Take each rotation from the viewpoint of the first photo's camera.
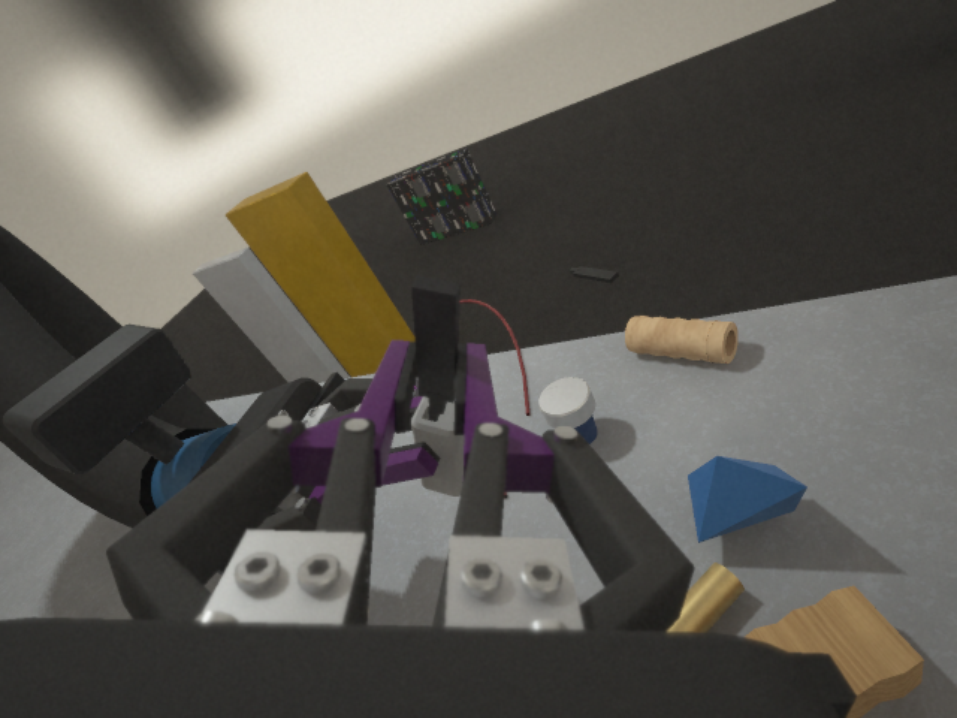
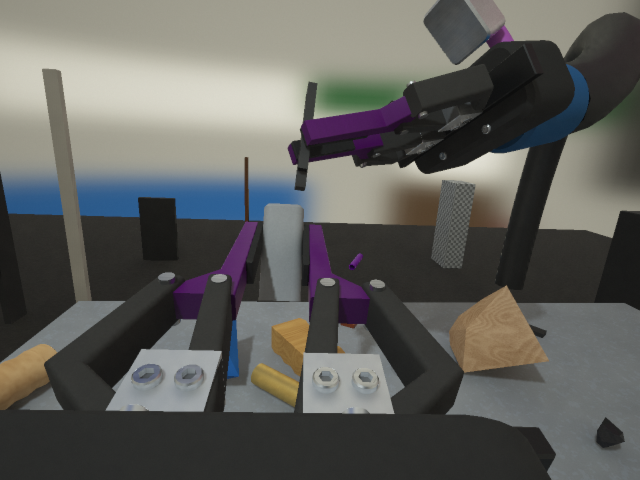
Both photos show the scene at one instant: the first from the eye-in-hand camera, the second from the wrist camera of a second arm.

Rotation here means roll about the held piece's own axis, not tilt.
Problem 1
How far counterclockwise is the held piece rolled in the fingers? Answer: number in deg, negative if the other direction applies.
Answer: -12
